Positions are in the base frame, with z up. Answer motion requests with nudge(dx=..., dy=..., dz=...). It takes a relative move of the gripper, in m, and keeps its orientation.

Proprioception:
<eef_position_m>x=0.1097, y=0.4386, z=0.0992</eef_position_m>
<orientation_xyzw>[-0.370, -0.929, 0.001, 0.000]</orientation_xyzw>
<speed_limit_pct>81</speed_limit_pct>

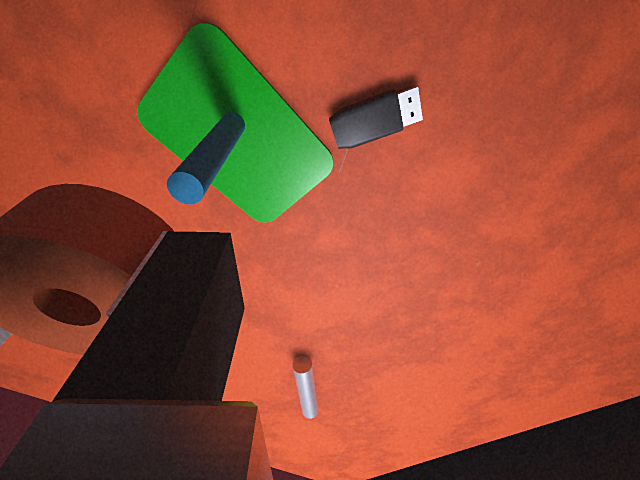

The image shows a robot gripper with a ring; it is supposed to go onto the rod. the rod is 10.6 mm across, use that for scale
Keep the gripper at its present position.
nudge(dx=0.0000, dy=0.0000, dz=0.0000)
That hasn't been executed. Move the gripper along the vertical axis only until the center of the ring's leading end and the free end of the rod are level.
nudge(dx=0.0000, dy=0.0000, dz=-0.0256)
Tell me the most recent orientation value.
[-0.370, -0.929, 0.001, 0.000]
